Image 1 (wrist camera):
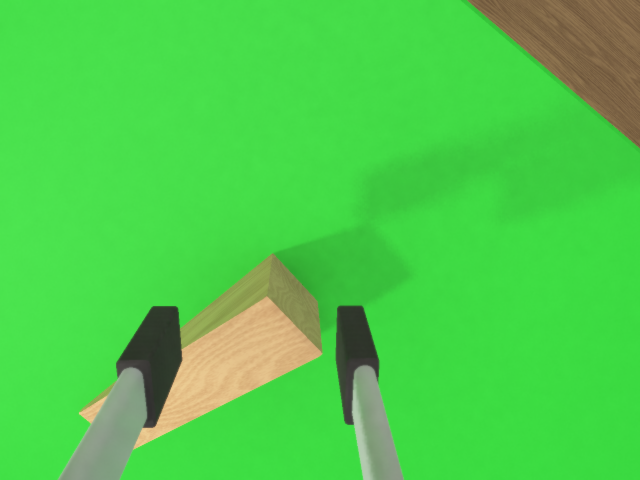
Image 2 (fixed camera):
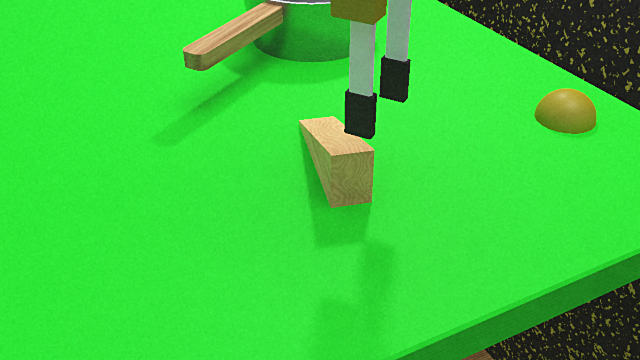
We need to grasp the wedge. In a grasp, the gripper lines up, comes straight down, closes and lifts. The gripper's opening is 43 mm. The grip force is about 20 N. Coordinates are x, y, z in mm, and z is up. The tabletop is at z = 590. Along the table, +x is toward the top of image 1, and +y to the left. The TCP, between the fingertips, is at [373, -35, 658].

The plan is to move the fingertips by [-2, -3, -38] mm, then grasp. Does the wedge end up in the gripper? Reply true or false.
false

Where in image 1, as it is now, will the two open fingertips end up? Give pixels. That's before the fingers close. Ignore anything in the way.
[214, 286] and [336, 286]

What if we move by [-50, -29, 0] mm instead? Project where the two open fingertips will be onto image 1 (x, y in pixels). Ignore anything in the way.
[290, 475] and [426, 472]

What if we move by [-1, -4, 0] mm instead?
[197, 335] and [351, 335]
